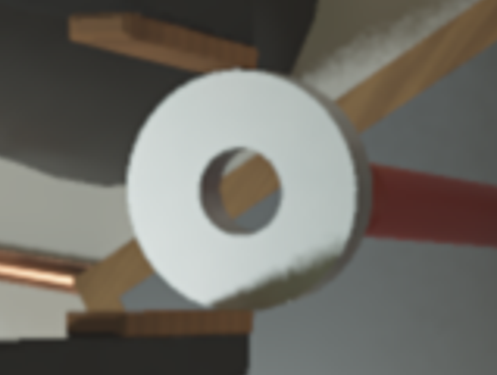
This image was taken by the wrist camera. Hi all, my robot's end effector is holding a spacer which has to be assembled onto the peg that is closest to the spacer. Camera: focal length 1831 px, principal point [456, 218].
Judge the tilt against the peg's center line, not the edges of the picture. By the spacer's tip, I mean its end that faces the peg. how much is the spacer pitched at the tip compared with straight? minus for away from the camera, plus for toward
-6.6°

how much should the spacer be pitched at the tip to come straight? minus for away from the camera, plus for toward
+6.6°

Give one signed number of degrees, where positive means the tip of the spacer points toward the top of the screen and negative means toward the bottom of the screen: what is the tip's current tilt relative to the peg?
4.8

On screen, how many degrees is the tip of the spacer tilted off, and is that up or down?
4.8°, up

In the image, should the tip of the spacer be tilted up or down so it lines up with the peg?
down

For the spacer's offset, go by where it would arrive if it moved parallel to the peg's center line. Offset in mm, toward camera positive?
-3 mm

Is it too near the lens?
No

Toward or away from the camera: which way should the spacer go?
Toward the camera
